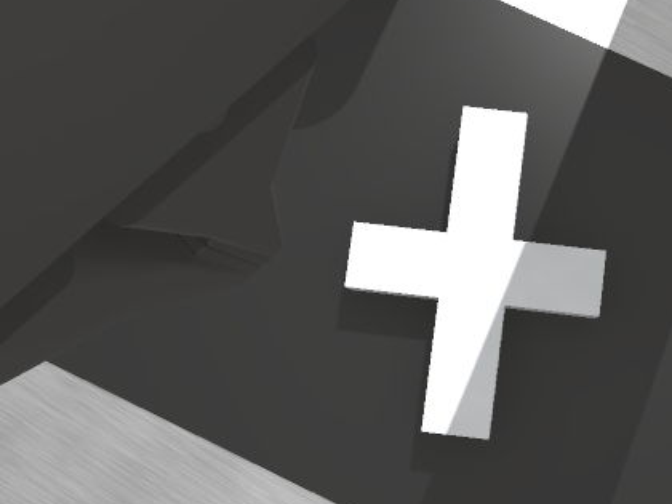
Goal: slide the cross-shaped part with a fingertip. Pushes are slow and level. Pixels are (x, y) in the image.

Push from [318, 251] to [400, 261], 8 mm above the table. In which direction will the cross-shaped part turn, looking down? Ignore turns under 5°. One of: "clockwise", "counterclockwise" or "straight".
straight
